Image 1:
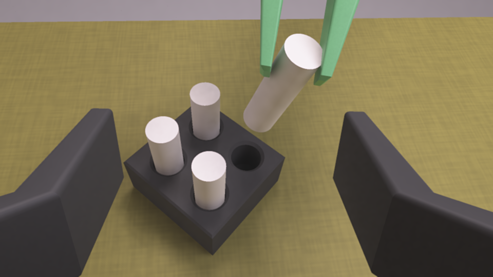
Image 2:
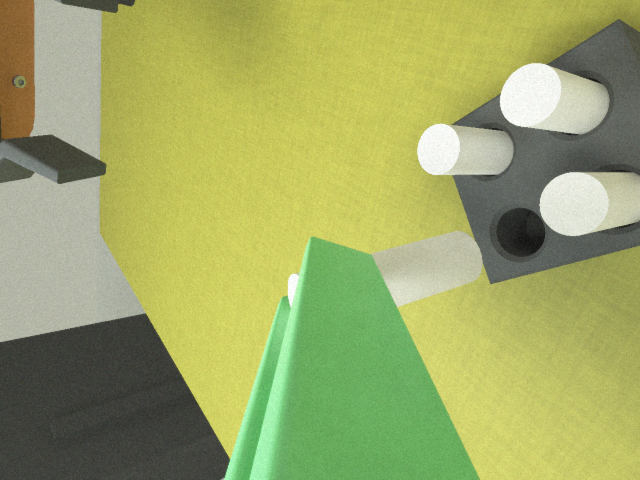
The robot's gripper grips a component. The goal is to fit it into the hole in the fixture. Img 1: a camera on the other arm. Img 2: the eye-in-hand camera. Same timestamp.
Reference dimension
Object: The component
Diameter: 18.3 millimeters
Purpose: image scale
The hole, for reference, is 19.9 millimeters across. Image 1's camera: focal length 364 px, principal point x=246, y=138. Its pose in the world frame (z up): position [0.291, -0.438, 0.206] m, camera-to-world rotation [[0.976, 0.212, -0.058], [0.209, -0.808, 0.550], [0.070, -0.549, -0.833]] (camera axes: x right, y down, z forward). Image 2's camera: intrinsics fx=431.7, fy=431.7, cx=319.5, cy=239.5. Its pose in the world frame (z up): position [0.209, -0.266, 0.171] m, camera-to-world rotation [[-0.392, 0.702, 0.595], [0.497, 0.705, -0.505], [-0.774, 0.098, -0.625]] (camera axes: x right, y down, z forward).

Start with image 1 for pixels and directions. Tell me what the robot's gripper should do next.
Tilt the component's back end 14° left and 6° to the far side, pivoting on its tip. Move the component 4 mm left and 3 mm to the near side. Then guide it straight in.
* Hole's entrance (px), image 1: x=246, y=155
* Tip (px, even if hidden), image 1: x=258, y=118
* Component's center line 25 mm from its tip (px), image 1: x=273, y=96
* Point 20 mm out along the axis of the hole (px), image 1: x=248, y=139
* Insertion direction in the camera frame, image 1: [-0.07, 0.55, 0.83]
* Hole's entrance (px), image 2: x=517, y=232
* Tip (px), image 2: x=463, y=256
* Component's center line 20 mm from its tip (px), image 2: x=418, y=269
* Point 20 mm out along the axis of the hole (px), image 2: x=491, y=237
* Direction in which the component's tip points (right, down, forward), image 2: [0.88, -0.21, 0.42]
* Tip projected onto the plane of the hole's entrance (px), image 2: x=517, y=244
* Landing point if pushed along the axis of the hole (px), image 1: x=252, y=152

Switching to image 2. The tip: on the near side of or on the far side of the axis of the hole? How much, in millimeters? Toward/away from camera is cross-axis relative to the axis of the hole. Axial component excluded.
1 mm to the far side

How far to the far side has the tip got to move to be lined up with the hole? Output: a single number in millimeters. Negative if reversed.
-1
